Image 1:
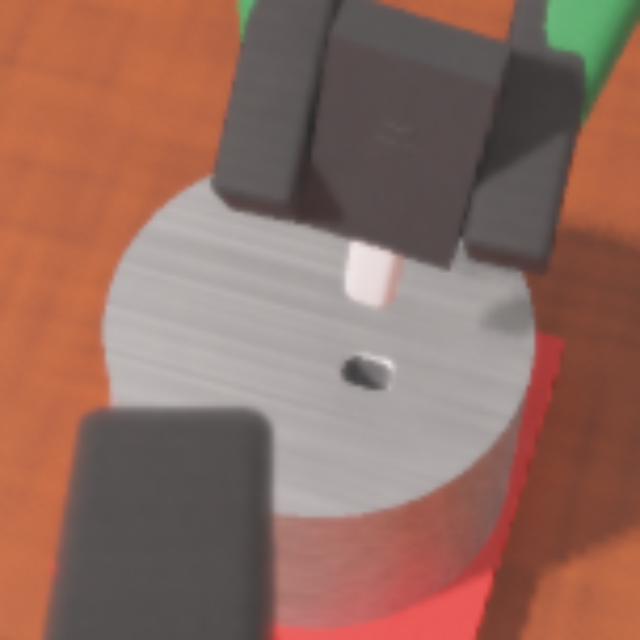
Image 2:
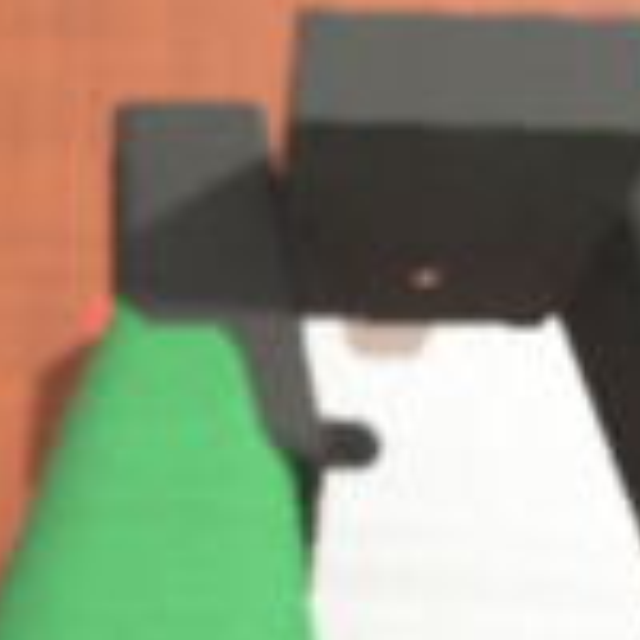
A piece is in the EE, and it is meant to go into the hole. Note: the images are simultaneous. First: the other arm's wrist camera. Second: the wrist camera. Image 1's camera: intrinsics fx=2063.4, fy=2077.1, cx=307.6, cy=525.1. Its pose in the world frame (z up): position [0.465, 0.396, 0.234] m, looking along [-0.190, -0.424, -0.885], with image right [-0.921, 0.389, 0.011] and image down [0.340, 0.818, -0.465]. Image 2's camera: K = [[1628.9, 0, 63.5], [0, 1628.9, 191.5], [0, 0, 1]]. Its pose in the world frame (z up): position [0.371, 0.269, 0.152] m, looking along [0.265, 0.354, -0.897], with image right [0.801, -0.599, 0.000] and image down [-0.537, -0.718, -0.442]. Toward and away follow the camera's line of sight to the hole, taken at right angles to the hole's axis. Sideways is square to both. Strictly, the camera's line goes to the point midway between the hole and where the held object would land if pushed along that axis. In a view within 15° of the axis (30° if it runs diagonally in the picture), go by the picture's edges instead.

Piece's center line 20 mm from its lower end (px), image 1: (394, 169)
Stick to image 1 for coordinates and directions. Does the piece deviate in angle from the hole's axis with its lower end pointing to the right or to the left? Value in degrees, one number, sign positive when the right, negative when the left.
-4.7
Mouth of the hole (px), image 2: (341, 443)
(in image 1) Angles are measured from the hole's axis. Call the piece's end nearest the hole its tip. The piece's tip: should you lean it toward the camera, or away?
away
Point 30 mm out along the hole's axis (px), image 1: (378, 211)
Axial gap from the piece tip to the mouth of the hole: 17.5 mm
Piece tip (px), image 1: (369, 293)
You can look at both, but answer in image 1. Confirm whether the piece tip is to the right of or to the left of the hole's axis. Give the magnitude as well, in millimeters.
0.4 mm left
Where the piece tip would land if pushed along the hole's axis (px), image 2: (341, 425)
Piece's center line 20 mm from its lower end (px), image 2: (424, 224)
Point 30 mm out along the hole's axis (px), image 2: (421, 283)
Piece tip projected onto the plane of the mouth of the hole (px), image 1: (363, 381)
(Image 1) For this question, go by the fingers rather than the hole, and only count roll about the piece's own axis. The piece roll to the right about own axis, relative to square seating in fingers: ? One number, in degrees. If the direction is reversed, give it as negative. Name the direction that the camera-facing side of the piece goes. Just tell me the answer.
-4.1
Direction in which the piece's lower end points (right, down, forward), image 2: [0.07, 0.39, 0.92]
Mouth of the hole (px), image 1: (367, 371)
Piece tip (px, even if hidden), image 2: (383, 340)
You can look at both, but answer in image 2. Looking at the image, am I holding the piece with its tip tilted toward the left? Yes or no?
No
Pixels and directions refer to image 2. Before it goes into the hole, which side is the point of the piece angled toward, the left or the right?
It's angled toward the right.
